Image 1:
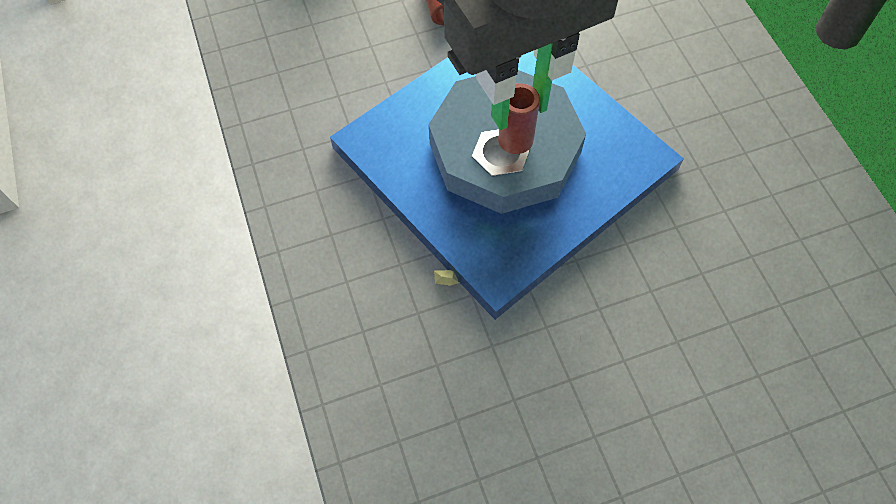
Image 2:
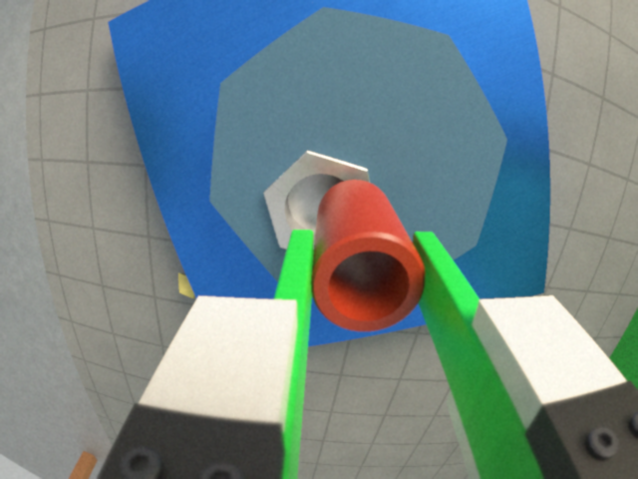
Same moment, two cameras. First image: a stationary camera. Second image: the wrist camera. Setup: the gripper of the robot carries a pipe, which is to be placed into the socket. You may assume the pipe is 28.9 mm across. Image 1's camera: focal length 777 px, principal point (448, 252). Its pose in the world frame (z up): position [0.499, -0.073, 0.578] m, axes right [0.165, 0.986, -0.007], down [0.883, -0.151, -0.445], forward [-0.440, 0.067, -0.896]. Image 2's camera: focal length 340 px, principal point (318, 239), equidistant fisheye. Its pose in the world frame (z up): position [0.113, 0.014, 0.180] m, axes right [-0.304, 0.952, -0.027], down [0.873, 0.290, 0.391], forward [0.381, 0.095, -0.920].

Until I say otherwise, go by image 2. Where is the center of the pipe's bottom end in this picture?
(354, 215)
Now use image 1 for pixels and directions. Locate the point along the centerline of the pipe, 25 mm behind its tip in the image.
(518, 120)
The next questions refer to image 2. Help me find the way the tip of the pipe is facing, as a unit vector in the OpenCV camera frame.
[0.03, -0.39, 0.92]
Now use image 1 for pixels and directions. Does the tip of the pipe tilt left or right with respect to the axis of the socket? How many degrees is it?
0 degrees
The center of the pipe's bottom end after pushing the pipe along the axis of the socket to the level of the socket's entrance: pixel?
(515, 144)
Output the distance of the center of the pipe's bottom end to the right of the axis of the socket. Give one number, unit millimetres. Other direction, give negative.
10.4
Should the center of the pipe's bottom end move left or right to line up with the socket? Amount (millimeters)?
10.4 mm left
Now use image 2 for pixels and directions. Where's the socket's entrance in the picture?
(321, 210)
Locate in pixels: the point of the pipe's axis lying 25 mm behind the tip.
(359, 241)
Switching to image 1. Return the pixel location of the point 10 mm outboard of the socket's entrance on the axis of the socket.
(502, 144)
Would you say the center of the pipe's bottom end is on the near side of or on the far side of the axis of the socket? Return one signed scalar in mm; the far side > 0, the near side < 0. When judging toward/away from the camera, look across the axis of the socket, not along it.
7.5
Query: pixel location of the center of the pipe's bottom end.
(515, 139)
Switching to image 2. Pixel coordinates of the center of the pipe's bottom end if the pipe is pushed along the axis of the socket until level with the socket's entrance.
(353, 209)
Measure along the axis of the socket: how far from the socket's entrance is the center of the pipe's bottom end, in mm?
7.6 mm
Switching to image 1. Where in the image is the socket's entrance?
(501, 151)
